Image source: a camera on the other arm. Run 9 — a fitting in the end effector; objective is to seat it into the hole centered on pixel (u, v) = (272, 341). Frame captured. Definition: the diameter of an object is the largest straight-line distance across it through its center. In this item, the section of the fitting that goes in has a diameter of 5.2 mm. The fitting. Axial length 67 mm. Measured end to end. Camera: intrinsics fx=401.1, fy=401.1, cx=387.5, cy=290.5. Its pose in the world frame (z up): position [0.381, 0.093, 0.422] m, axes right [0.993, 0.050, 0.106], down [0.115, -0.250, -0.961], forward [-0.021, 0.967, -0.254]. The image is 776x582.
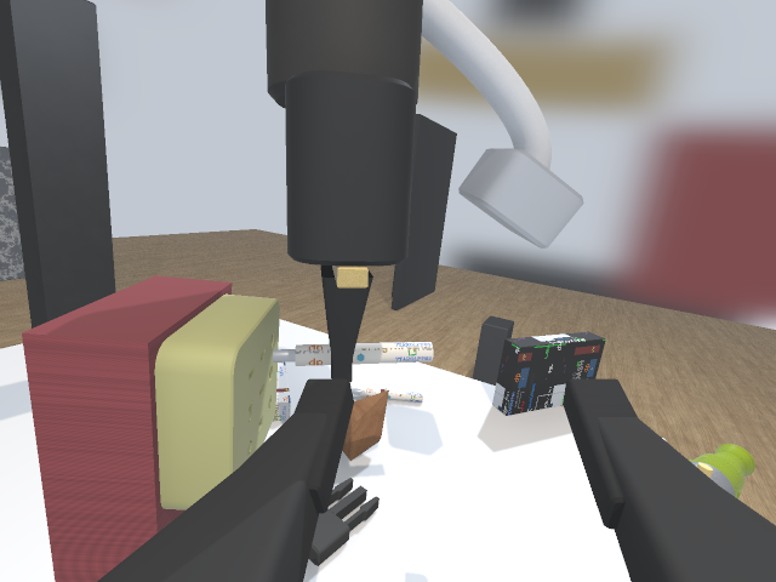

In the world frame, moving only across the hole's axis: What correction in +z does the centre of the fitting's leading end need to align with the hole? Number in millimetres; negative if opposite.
6
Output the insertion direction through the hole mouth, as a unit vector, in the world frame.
[-1.00, -0.09, 0.00]
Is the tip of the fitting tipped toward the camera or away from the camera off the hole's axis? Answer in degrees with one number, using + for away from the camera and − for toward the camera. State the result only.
-6
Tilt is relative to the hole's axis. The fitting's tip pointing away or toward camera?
toward
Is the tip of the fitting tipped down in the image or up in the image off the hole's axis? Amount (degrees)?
down, 6°
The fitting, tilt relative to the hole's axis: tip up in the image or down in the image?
down
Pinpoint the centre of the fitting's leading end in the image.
(273, 356)
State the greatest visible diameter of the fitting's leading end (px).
13 px
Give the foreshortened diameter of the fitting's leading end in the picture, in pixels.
1 px
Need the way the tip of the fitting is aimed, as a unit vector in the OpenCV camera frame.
[-0.98, 0.00, -0.18]
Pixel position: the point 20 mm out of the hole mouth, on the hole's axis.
(320, 345)
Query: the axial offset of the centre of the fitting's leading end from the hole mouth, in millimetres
1 mm
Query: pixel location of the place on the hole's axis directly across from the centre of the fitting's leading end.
(275, 341)
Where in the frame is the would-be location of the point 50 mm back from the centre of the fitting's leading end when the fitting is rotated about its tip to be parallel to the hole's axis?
(394, 365)
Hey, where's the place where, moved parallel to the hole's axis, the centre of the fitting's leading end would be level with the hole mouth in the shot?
(270, 355)
